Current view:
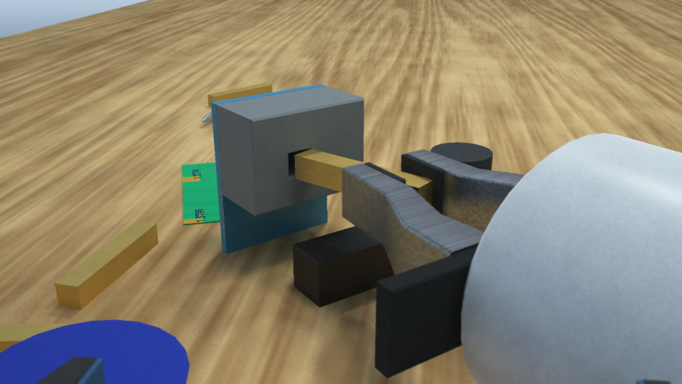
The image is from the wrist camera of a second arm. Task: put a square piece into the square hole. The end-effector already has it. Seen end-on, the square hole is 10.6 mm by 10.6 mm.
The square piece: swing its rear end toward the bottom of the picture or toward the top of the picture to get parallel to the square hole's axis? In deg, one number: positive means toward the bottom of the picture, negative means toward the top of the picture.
8
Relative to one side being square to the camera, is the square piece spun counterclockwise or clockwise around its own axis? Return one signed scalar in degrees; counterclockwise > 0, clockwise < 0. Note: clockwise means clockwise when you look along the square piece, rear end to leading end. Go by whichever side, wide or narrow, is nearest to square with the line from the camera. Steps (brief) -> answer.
Across its leading end, its midline runs from (303, 152) to (303, 175)
Square to the camera, that would run from (306, 151) to (300, 175)
So it's rolled about 25° counterclockwise
So: 25
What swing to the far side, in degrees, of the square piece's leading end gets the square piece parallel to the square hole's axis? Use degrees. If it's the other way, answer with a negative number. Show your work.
Leading end at (303, 163)
50 mm back along its center line: (409, 192)
If it were straight, that would be at (386, 203)
The difference has a component of 19.1 px to the far side
At about 2.0 px/mm, that's 19.1 / 2.0 = 9.6 mm
Its rear end leans asin(9.6 / 50) = 11° that way, so its leading end points to the near side
So: 11
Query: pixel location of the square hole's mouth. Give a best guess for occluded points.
(300, 163)
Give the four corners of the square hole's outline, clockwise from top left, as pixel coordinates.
(288, 153), (311, 148), (311, 173), (289, 179)
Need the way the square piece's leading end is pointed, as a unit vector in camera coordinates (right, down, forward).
[-0.77, -0.22, 0.60]
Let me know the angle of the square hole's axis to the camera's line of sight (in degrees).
38 degrees
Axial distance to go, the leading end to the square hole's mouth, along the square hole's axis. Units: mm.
1.3 mm
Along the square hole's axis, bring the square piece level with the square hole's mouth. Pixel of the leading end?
(301, 162)
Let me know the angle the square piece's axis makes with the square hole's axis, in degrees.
14 degrees
